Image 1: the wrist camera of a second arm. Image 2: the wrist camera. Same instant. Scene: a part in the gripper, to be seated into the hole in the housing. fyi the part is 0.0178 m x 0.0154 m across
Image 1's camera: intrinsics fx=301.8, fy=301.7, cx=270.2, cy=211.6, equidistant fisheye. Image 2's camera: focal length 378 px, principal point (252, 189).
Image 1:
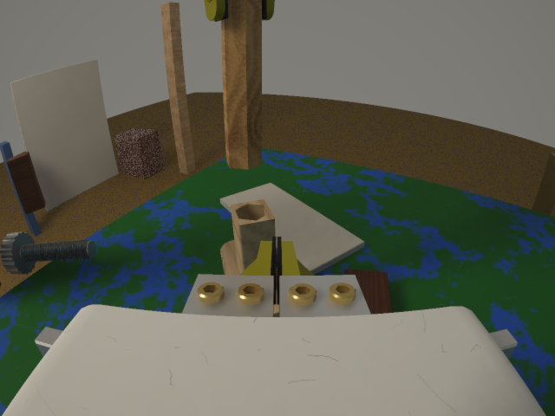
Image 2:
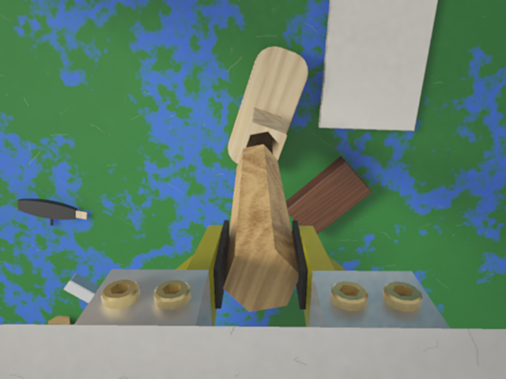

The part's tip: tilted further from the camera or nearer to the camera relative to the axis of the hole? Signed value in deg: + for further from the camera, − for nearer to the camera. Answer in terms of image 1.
1
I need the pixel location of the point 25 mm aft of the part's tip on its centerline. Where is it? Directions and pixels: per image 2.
(257, 183)
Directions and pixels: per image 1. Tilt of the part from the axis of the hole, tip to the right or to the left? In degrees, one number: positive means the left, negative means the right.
2
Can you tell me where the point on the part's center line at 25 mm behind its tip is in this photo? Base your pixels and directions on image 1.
(242, 111)
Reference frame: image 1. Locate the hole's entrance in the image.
(251, 211)
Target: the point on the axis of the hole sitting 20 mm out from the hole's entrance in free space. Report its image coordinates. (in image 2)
(262, 159)
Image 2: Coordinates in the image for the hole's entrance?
(262, 148)
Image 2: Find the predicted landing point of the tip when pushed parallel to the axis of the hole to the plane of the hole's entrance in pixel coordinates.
(257, 147)
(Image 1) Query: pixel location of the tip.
(243, 162)
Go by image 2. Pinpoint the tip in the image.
(256, 163)
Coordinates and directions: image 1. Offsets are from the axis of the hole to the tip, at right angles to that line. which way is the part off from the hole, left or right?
left
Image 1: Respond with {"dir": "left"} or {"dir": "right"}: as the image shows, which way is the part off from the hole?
{"dir": "left"}
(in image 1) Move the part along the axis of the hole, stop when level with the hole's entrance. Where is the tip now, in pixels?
(247, 212)
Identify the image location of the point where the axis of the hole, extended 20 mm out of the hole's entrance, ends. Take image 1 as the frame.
(249, 176)
